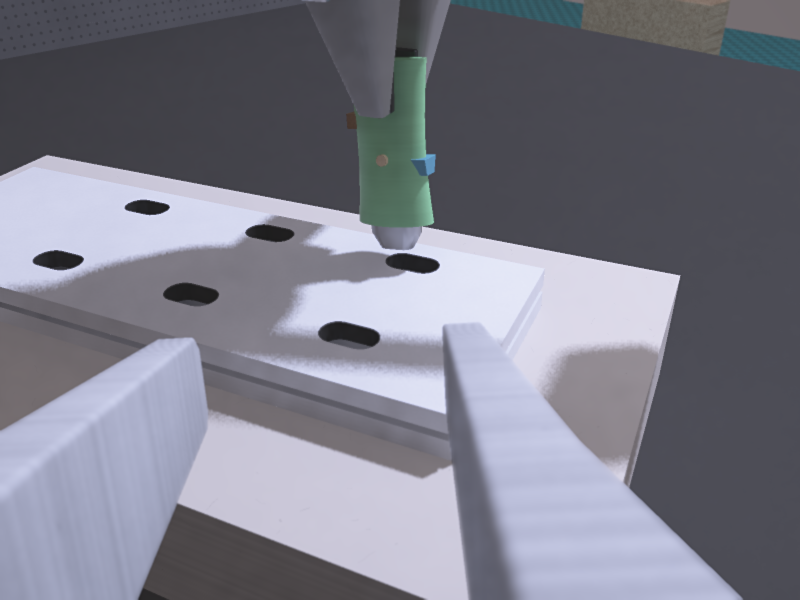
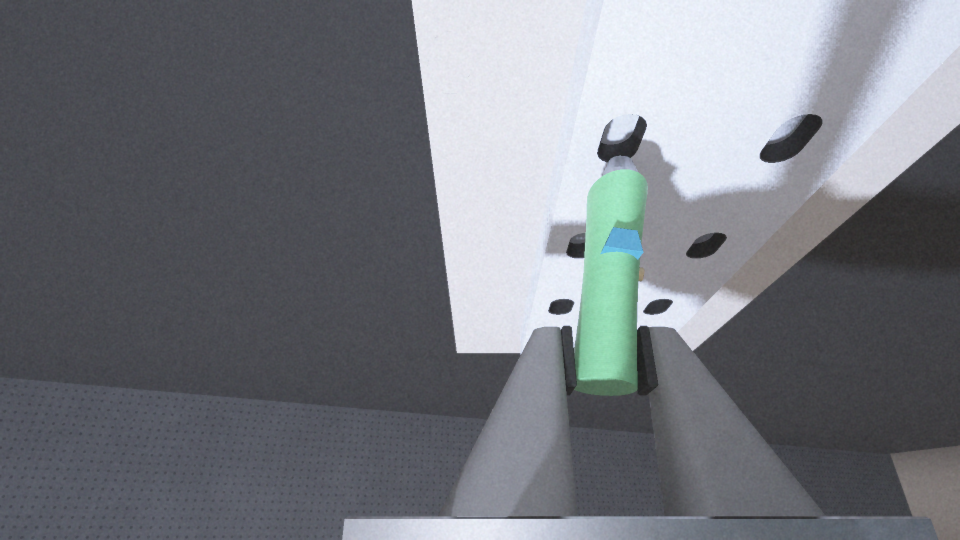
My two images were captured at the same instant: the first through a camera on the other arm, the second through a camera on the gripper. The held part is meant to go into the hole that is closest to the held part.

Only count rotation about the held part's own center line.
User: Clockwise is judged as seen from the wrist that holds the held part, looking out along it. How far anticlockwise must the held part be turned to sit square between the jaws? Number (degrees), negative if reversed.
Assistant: -1
